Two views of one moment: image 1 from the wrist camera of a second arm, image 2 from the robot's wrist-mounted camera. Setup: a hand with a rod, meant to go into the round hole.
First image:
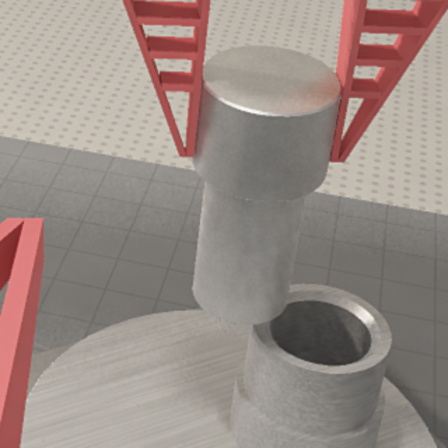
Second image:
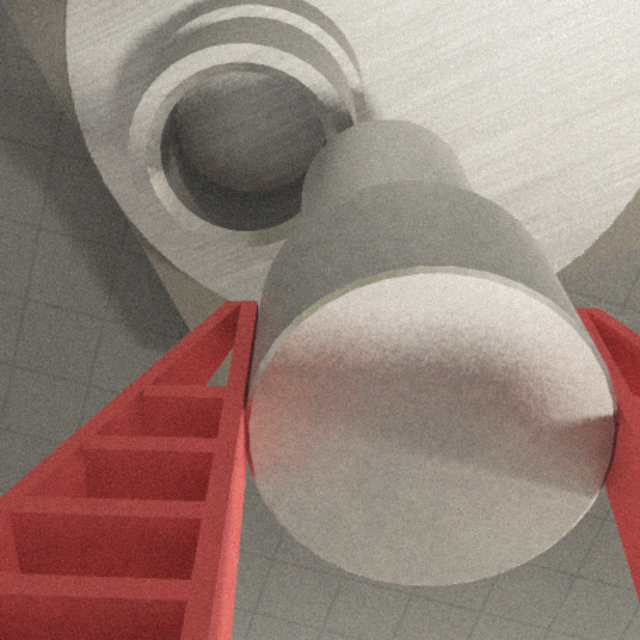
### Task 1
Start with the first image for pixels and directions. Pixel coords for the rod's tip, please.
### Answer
(239, 296)

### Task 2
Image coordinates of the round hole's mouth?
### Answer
(321, 326)

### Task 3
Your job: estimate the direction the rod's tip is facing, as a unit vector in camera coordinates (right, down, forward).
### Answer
[-0.04, 0.85, 0.53]

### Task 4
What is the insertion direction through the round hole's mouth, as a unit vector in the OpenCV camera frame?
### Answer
[-0.04, 0.87, 0.50]

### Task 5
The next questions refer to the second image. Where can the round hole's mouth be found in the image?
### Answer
(242, 158)

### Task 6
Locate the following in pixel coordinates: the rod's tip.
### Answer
(384, 196)

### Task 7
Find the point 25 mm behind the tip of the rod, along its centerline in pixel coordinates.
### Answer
(395, 258)

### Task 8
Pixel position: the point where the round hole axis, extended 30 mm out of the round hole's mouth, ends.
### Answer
(225, 231)

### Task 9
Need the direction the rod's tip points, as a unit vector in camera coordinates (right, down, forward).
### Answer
[0.05, -0.35, 0.94]

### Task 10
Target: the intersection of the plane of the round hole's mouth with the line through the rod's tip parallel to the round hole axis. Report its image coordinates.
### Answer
(382, 183)

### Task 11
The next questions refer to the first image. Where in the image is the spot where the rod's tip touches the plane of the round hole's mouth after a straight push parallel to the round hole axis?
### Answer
(236, 314)

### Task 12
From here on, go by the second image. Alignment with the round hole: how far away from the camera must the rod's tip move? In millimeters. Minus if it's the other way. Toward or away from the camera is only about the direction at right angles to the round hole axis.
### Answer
-3

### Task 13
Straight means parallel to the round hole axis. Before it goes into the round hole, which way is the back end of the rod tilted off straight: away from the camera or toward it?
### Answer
The back end is tilted 2° toward the camera.

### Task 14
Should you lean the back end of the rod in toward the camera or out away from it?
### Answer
away

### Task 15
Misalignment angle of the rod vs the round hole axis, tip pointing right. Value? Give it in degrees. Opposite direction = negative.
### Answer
0
